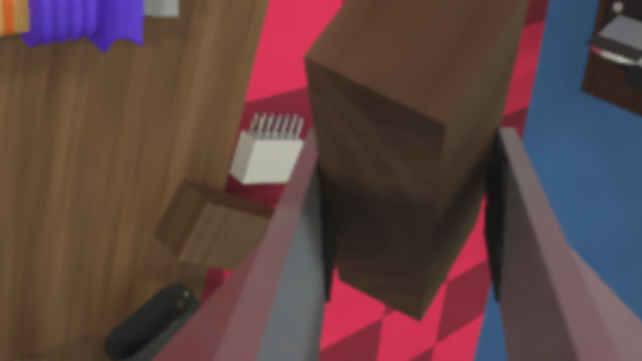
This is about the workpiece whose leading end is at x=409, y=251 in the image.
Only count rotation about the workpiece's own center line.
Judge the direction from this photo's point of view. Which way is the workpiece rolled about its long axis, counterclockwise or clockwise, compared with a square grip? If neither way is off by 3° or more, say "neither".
clockwise
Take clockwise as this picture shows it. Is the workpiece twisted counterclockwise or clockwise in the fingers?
clockwise
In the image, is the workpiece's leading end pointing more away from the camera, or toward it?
away
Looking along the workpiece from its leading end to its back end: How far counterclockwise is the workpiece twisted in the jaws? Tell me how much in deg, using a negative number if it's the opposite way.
+29
